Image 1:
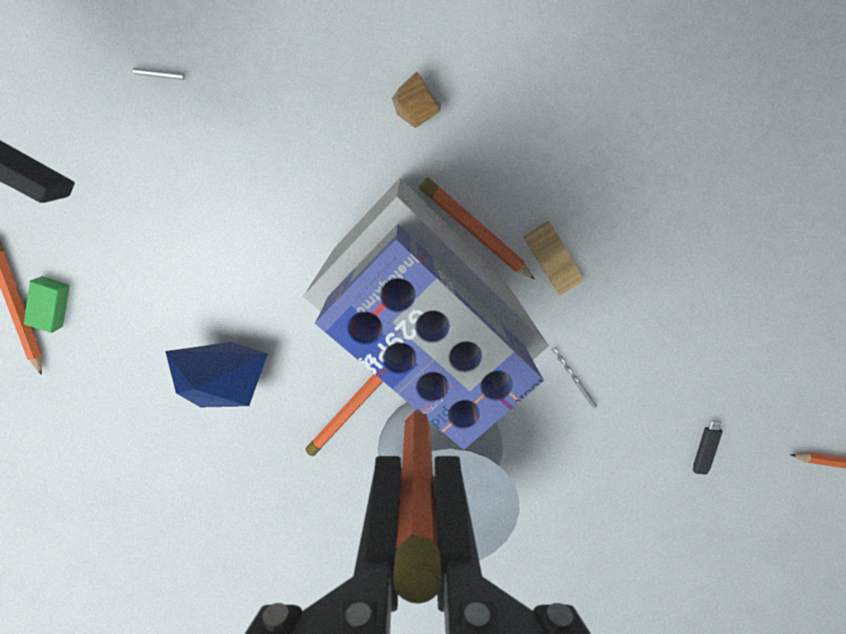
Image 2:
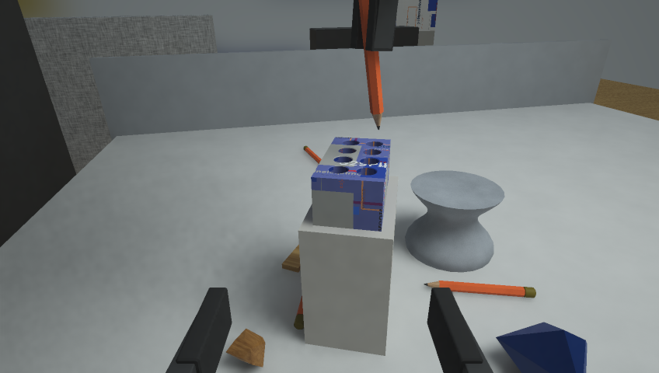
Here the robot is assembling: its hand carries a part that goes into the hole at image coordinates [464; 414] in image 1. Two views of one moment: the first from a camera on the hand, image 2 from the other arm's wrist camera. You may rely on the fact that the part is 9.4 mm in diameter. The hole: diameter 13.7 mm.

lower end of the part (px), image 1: [417, 410]
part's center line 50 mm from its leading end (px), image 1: [417, 469]
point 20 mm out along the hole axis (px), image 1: [470, 440]
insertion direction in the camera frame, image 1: [-0.02, -0.34, 0.94]
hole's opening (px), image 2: [374, 143]
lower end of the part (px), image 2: [378, 129]
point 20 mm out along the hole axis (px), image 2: [375, 119]
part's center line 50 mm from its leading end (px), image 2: [372, 59]
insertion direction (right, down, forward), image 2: [0.02, 0.90, 0.43]
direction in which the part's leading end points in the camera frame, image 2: [0.16, 0.84, 0.52]
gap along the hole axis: 19 mm
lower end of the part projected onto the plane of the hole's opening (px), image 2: [377, 154]
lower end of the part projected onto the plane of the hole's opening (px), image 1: [416, 387]
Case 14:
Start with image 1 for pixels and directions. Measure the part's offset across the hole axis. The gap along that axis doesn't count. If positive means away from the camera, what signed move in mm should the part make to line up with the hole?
+16 mm
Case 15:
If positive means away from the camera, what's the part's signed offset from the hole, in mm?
-16 mm
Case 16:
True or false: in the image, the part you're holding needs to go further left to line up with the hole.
False
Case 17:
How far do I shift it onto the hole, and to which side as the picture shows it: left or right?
19 mm to the right
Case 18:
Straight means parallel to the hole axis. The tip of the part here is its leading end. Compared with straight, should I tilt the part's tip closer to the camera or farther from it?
Closer to the camera.
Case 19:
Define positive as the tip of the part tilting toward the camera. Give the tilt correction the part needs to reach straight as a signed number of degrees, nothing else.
11
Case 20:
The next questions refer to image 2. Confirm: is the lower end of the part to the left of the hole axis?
no
